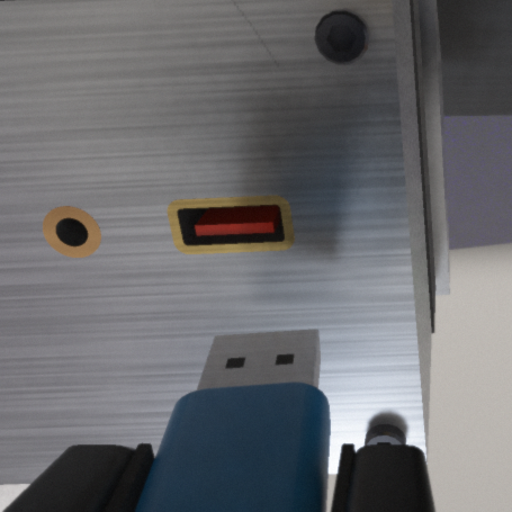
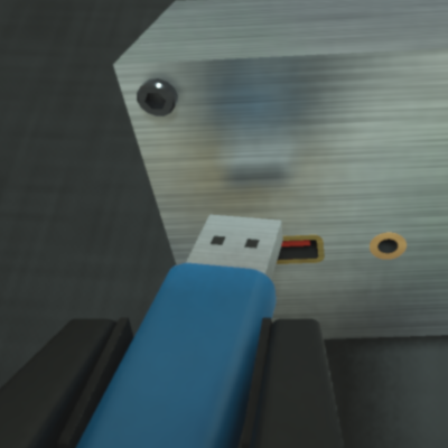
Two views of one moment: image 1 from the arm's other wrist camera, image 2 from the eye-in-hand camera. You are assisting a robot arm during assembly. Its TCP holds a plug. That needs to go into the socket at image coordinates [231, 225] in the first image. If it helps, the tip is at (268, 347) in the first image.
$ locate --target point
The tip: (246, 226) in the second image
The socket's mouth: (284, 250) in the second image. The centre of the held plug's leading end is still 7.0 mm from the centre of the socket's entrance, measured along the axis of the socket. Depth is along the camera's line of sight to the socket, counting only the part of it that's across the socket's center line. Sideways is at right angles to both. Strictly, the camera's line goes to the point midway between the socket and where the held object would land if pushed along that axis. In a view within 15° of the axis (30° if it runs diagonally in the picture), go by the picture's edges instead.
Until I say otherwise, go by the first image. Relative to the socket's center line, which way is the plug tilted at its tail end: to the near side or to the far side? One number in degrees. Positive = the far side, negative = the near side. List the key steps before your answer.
Tip at (268, 347)
20 mm back along its center line: (241, 479)
If it were straight, that would be at (214, 481)
The difference has a component of 10.7 px to the near side
At about 8.48 px/mm, that's 10.7 / 8.48 = 1.3 mm
Its tail end leans asin(1.3 / 20) = 4° that way, so its tip points to the far side
Answer: -4
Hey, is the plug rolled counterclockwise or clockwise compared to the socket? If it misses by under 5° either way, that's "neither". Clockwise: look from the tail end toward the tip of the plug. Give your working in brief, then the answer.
Across its tip, its midline runs from (216, 350) to (320, 343)
Matched to the socket, that would run from (216, 352) to (319, 341)
So it's rolled about 3° clockwise
Answer: neither
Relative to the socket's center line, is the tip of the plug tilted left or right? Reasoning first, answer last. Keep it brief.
Tip at (268, 347)
20 mm back along its center line: (241, 479)
If it were straight, that would be at (214, 481)
The difference has a component of 22.9 px right
At about 11.05 px/mm, that's 22.9 / 11.05 = 2.1 mm
Its tail end leans asin(2.1 / 20) = 6° that way, so its tip points left
Answer: Left
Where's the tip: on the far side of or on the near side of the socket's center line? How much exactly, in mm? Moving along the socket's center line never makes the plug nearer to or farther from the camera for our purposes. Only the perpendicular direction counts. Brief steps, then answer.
The first image: tip at (268, 347), socket at (231, 225)
The second image: tip at (246, 226), socket at (284, 250)
Let g be the gap along the axis, d the offset away from the first image's camera, and s the offset to the right in the first image
s ≈ 10.5 mm
In the first image it looks 9.8 mm out along the axis: 0.52 g + 0.85 d - 0.1 s = 9.8
In the second image it looks -3.2 mm out along the axis: 0.72 g - 0.64 d - 0.25 s = -3.2
Solving: g = 6.8 mm, d = 8.6 mm
Answer: 8.6 mm to the far side
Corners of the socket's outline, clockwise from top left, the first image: (176, 208), (280, 204), (285, 241), (184, 246)
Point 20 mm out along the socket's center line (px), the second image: (274, 346)
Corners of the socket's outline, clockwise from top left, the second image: (250, 241), (316, 239), (318, 258), (253, 260)
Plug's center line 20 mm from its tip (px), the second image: (204, 335)
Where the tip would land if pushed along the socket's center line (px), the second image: (252, 199)
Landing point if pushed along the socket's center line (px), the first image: (281, 313)
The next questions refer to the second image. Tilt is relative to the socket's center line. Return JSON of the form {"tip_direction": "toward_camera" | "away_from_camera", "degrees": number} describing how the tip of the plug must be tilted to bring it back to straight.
{"tip_direction": "away_from_camera", "degrees": 2}
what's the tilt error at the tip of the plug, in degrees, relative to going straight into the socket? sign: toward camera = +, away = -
+2°
